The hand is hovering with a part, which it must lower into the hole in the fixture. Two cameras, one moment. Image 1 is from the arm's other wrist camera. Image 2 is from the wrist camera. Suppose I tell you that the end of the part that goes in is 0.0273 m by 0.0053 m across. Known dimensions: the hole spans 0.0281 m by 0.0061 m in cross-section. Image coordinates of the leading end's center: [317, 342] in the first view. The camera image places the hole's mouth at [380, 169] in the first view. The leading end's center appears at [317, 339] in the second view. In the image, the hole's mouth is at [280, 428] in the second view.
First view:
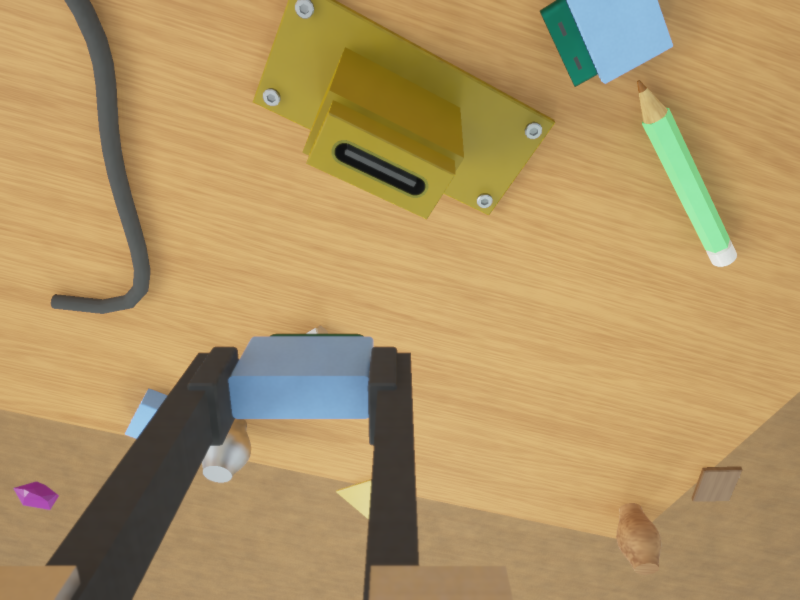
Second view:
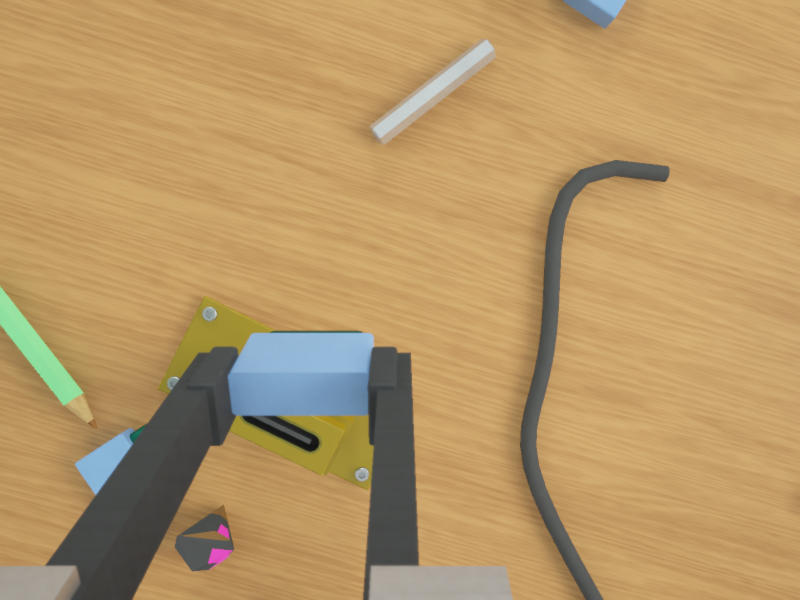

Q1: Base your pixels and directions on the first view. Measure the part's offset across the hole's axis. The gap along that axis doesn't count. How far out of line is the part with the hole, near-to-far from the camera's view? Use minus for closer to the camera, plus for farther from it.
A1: +35.9 mm

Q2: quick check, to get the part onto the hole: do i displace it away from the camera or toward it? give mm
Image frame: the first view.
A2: toward the camera, 35.9 mm

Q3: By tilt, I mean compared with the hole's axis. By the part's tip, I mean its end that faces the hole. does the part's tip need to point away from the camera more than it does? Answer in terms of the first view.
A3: no

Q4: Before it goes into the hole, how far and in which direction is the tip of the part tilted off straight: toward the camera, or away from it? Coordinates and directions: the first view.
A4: 19° away from the camera

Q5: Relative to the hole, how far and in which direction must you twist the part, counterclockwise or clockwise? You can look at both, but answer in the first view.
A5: Twist it 27° clockwise.

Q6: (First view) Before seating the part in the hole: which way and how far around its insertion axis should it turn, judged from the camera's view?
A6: clockwise 27°
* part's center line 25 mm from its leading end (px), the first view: [303, 387]
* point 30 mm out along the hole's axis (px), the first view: [371, 228]
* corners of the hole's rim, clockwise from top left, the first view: [340, 139], [428, 182], [418, 198], [331, 157]
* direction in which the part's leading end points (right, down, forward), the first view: [0.00, -0.36, 0.93]
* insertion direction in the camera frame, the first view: [0.05, -0.64, 0.76]
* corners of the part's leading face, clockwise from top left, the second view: [267, 330], [365, 330], [366, 347], [268, 347]
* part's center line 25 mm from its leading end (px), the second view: [303, 383]
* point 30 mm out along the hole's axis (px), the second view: [264, 454]
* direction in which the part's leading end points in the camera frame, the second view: [0.00, -0.36, 0.93]
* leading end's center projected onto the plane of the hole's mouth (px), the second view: [327, 328]
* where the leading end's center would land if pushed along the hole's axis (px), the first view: [334, 263]

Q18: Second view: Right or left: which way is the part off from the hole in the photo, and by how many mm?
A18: Right, 15.5 mm

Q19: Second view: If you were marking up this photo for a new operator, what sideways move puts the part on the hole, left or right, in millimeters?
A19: Left, 15.5 mm
